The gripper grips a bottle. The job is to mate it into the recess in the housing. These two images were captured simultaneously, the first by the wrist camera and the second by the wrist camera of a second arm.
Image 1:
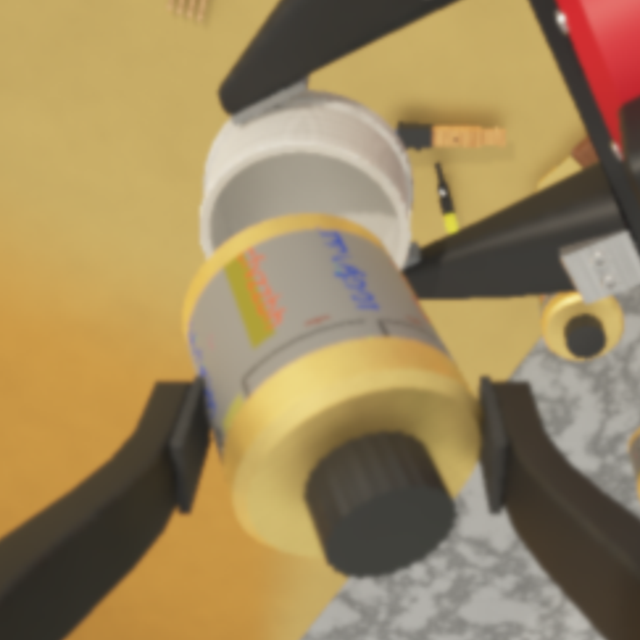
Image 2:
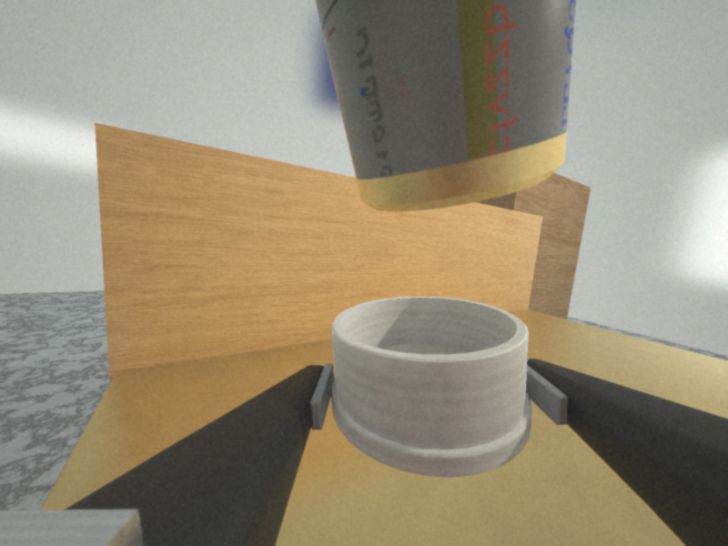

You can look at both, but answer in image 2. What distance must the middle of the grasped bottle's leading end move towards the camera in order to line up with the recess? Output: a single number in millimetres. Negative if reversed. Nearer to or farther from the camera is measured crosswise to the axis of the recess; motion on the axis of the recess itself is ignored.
-1
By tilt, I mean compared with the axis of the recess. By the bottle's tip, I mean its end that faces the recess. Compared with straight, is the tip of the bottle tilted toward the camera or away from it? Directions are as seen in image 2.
The tip is tilted 18° away from the camera.
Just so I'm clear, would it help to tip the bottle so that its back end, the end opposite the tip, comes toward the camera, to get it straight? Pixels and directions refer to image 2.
No
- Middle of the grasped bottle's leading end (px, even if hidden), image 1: x=290, y=301
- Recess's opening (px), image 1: x=305, y=237
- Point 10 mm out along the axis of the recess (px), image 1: x=302, y=261
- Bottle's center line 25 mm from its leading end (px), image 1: x=325, y=382
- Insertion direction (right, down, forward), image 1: [0.00, -0.65, 0.76]
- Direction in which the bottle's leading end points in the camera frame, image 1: [-0.32, -0.63, 0.70]
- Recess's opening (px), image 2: x=422, y=317
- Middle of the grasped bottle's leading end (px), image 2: x=451, y=186
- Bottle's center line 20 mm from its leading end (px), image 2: x=442, y=94
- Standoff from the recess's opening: 35 mm
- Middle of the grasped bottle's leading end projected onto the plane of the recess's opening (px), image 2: x=450, y=320
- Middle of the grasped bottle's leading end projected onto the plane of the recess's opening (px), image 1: x=300, y=210
